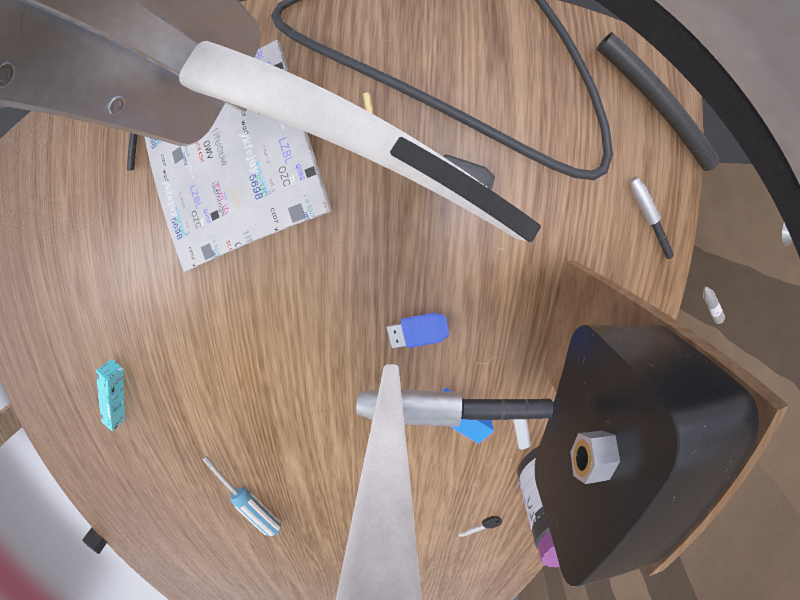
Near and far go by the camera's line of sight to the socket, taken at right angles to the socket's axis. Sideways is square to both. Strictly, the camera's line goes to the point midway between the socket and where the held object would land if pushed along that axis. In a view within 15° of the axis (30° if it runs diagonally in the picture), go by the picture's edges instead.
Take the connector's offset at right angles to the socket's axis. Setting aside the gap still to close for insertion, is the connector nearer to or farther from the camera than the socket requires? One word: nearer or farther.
farther
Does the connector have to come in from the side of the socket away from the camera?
Yes
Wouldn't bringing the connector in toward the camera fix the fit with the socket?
Yes
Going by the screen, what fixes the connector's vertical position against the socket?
Bring it lower
